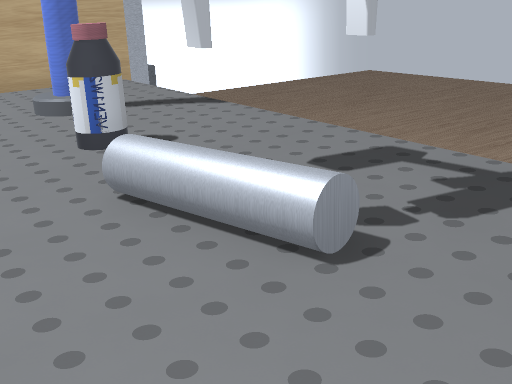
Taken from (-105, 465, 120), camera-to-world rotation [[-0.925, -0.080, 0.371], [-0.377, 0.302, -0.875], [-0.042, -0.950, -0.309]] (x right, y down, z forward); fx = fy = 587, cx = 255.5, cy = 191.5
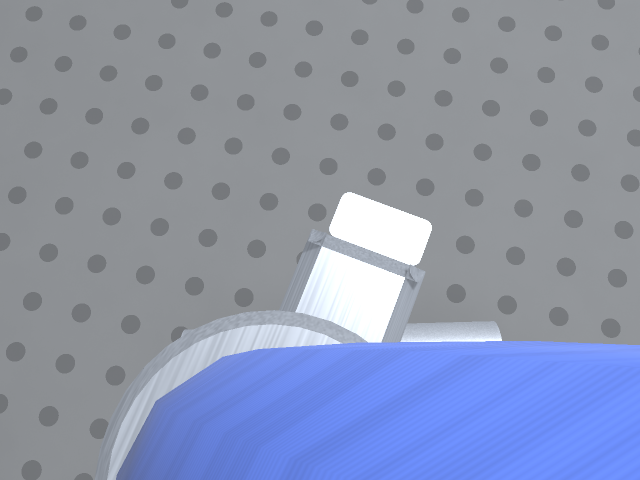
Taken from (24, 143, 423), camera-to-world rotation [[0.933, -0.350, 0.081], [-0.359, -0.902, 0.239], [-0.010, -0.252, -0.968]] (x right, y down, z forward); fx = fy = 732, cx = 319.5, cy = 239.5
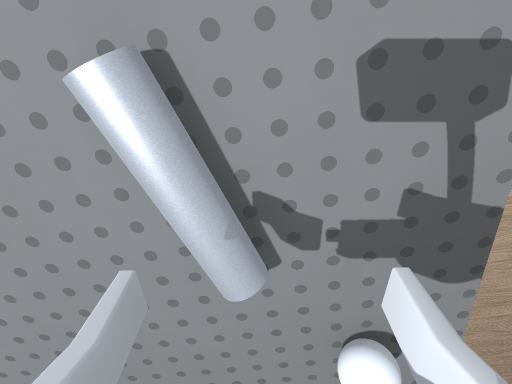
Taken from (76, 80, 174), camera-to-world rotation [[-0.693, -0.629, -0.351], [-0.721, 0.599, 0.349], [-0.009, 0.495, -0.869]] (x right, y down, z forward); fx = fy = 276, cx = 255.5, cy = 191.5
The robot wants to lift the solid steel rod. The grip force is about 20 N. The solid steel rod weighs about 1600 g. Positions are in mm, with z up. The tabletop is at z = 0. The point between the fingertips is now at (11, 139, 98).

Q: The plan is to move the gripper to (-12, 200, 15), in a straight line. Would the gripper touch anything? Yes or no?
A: No
